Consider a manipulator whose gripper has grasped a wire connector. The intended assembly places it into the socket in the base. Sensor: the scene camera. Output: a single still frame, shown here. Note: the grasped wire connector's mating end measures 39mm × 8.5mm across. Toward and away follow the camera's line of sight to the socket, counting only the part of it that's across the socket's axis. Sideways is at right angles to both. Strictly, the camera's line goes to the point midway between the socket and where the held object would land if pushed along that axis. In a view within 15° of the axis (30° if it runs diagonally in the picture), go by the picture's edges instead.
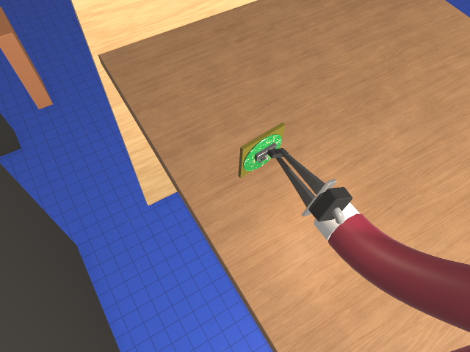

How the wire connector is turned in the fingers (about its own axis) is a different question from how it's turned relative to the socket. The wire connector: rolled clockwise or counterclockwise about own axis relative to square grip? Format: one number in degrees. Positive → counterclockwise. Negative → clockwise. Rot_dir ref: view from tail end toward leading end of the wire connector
0.2

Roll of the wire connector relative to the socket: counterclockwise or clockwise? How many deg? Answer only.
clockwise, 25.9°

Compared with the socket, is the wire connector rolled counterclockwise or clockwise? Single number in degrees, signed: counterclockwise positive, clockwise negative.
-25.9

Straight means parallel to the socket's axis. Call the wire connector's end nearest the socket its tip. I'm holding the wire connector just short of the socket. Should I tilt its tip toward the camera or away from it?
Toward the camera.

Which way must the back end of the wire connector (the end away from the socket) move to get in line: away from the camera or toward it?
Away from the camera

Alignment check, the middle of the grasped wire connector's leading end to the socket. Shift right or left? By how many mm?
left, 14.9 mm

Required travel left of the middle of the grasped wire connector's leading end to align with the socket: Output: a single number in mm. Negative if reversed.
14.9

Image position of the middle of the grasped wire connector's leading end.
x=275, y=150

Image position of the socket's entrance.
x=266, y=153

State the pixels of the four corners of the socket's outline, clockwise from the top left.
x=258, y=157, x=275, y=147, x=274, y=149, x=258, y=159

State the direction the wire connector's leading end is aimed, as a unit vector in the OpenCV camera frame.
[-0.53, -0.63, 0.56]

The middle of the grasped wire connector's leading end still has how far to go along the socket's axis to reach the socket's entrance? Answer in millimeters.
4.3 mm

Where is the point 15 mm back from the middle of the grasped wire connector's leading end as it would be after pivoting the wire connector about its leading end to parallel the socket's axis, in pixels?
x=280, y=155

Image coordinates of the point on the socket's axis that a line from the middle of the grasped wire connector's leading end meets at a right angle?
x=268, y=154

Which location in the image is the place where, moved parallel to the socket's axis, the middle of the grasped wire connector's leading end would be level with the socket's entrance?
x=273, y=149
